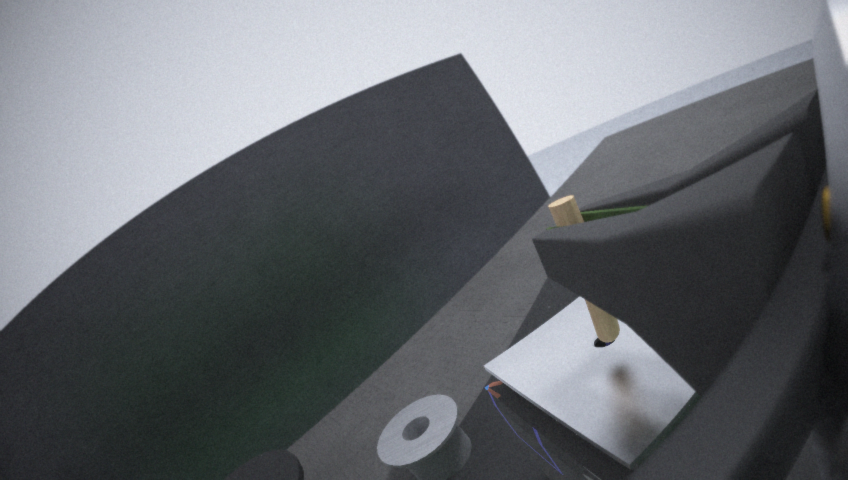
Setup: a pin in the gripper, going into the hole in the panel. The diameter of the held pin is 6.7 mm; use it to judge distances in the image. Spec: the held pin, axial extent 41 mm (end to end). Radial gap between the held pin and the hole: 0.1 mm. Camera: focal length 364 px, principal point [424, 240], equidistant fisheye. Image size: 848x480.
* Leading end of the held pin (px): [610, 339]
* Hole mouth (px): [603, 338]
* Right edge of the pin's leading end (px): [615, 337]
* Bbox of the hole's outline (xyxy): [593, 331, 614, 346]
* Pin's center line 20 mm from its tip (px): [590, 276]
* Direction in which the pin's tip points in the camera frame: [0.44, 0.89, 0.12]
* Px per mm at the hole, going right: 3.2
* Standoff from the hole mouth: 5.1 mm
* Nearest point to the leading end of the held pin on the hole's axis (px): [599, 325]
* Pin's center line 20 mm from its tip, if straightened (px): [591, 277]
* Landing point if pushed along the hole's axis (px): [614, 353]

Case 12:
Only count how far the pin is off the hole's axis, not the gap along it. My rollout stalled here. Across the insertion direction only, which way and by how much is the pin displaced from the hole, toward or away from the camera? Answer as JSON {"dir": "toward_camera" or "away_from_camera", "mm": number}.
{"dir": "toward_camera", "mm": 9.2}

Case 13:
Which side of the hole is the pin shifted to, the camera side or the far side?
The camera side, 9.2 mm.
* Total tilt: 1°
